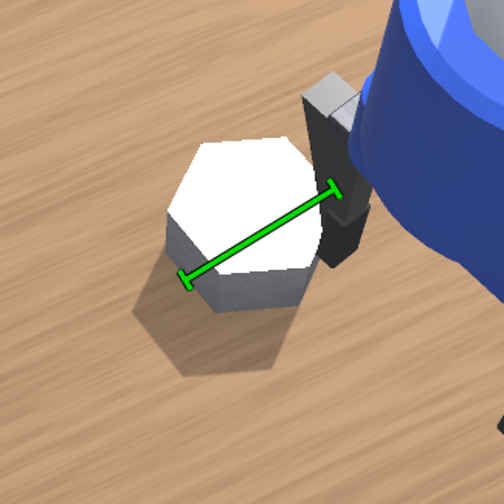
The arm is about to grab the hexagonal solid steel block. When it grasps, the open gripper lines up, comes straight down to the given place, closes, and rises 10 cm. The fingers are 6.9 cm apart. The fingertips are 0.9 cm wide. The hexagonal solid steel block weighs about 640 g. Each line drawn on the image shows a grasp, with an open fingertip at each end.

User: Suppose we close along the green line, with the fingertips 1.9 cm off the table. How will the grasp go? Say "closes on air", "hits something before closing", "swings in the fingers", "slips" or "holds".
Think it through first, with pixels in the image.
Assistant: Open fingertips: (185, 280) and (334, 188)
Way in: clear.
The fingers overlap it by 1.3 cm from their tips.
Width at the pads: 5.4 cm
Once gripped, the pads press on it head-on.
Weight: about 640 g
Center of mass: (250, 225), 0.6 cm horizontally from the middle of where it's gripped
The pads can hold that.
Answer: holds
